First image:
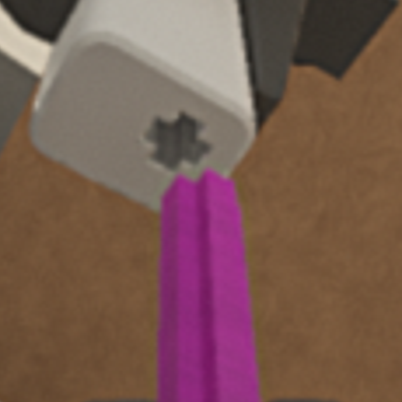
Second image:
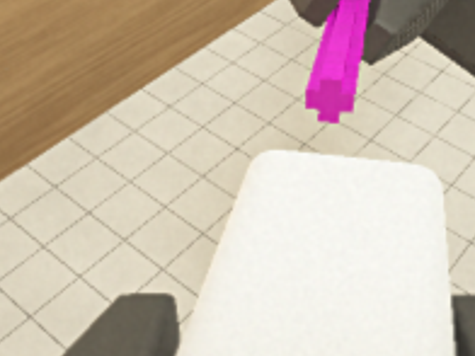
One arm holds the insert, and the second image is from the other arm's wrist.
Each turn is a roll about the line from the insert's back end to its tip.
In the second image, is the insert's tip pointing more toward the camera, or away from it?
Toward
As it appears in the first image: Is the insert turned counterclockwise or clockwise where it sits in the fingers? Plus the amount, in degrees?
Clockwise, 30.7°
